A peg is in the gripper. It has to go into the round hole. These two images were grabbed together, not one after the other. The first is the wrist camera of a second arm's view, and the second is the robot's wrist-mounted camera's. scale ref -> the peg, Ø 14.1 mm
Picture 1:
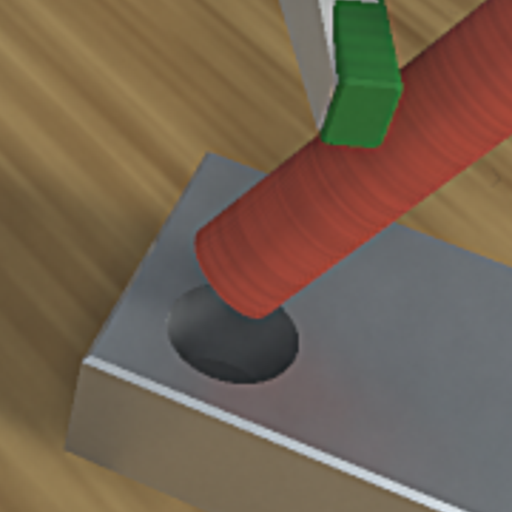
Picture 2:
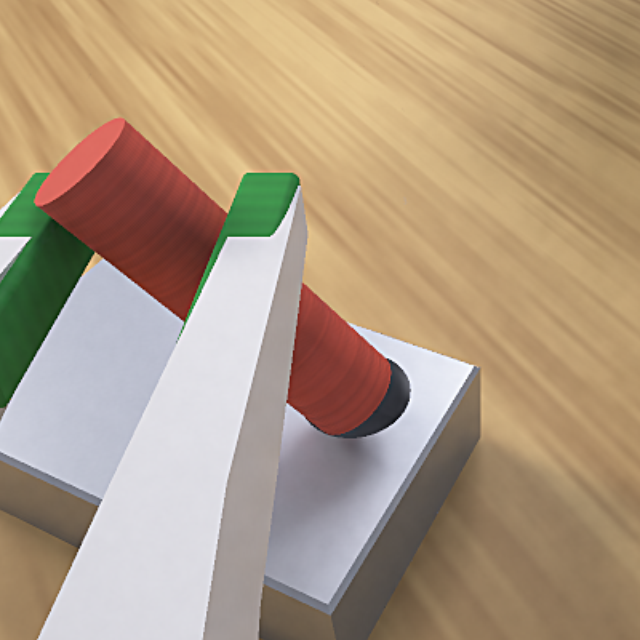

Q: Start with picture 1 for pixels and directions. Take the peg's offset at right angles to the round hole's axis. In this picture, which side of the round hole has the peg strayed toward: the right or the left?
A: It has strayed toward the left.
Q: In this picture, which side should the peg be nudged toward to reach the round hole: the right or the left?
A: It should be nudged toward the right.
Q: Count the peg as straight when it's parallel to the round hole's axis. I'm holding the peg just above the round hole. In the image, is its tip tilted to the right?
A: No
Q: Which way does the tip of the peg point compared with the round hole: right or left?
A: Left
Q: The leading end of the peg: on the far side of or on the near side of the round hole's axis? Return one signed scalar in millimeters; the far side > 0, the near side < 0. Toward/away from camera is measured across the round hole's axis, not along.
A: +4.6
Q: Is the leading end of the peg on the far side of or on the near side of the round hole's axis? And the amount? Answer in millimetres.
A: far side, 4.6 mm
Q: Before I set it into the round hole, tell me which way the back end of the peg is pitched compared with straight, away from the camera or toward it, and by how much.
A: Away from the camera by 12°
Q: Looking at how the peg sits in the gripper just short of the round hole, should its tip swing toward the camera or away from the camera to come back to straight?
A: Its tip should swing 12° away from the camera.
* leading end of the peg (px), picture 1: (233, 271)
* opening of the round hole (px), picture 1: (232, 332)
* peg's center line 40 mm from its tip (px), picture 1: (478, 83)
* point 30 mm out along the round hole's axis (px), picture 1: (284, 161)
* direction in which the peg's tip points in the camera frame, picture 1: [-0.64, 0.53, 0.55]
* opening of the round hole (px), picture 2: (355, 393)
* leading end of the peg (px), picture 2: (353, 393)
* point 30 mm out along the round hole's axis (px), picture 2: (336, 249)
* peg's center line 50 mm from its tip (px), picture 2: (87, 167)
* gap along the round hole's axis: 6.1 mm
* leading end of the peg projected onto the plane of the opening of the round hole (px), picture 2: (356, 418)
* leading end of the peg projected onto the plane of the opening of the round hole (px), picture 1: (224, 303)
